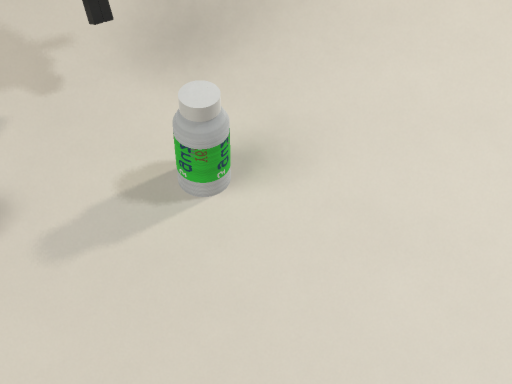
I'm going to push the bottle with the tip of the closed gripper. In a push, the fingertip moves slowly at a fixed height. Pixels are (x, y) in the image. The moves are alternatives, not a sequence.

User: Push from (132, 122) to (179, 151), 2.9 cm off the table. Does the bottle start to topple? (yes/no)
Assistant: no

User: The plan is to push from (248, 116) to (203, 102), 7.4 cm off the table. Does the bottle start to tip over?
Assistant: Yes.
